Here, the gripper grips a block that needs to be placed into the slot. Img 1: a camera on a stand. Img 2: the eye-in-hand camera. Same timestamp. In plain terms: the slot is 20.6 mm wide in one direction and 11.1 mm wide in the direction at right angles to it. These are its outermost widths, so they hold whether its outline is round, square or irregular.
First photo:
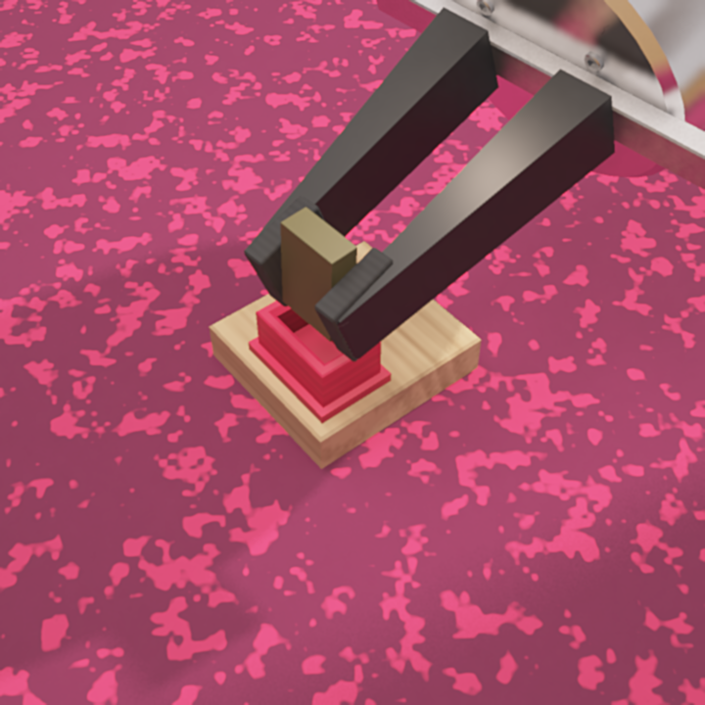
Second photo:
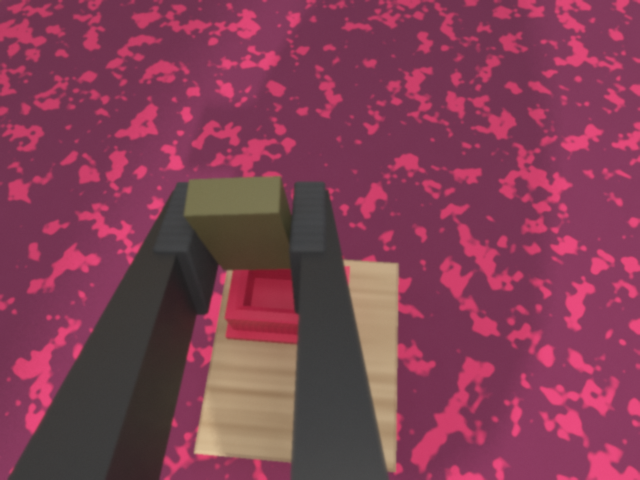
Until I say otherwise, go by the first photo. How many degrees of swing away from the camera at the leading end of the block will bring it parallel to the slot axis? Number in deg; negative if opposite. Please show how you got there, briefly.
If it were straight, the block would be seen about 43° from end-on
It's seen about 41° from end-on
Its back end leans 43 - 41 = 2° toward the camera, so its leading end points away from the camera
Answer: -2
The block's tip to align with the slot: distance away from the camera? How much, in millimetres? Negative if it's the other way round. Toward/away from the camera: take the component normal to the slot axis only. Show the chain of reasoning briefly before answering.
The first photo: leading end at (317, 313), slot at (317, 325)
The second photo: leading end at (261, 254), slot at (285, 285)
Let g be the gap along the axis, d the offset away from the first photo's camera, and s the offset to the right in the first photo
s ≈ 0.2 mm
In the first photo it looks 2.9 mm out along the axis: 0.68 g + 0.74 d = 2.9
In the second photo it looks 8.6 mm out along the axis: 0.34 g - 0.79 d - 0.51 s = 8.6
Solving: g = 11.1 mm, d = -6.3 mm
Answer: 6.3
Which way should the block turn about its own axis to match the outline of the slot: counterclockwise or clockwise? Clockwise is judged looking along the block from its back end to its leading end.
clockwise
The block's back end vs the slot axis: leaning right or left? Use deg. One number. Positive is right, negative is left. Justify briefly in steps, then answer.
Leading end at (317, 313)
20 mm back along its center line: (318, 256)
If it were straight, that would be at (315, 253)
The difference has a component of 2.6 px right
At about 4.39 px/mm, that's 2.6 / 4.39 = 0.6 mm
Its back end leans asin(0.6 / 20) = 2° that way, so its leading end points left
Answer: 2
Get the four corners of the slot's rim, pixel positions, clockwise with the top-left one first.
(276, 312), (310, 293), (360, 339), (325, 360)
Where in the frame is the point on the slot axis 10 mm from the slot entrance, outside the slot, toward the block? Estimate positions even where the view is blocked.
(316, 298)
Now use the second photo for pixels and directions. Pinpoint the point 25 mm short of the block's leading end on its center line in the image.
(235, 200)
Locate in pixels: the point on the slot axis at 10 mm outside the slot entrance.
(281, 271)
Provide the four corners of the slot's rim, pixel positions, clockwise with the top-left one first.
(248, 262), (327, 268), (324, 310), (241, 304)
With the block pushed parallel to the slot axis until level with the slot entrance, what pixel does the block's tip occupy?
(267, 271)
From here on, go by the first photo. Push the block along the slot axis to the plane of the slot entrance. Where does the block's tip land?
(319, 343)
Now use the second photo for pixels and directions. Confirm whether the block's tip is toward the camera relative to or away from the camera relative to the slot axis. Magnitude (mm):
away, 5.2 mm
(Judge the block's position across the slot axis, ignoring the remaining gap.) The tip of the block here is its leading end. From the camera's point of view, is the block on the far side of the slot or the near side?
The far side
